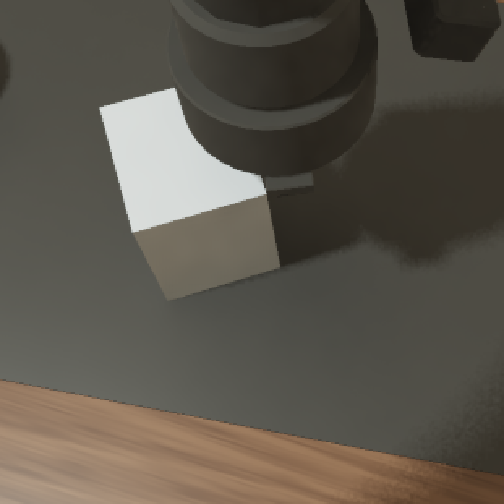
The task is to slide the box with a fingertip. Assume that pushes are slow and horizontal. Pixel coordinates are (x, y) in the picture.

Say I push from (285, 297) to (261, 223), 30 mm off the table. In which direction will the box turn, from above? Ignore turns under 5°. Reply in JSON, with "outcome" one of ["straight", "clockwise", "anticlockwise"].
{"outcome": "anticlockwise"}

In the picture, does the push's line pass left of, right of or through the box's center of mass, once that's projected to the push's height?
Right of it

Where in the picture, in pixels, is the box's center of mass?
(195, 192)

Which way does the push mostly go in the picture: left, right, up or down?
up
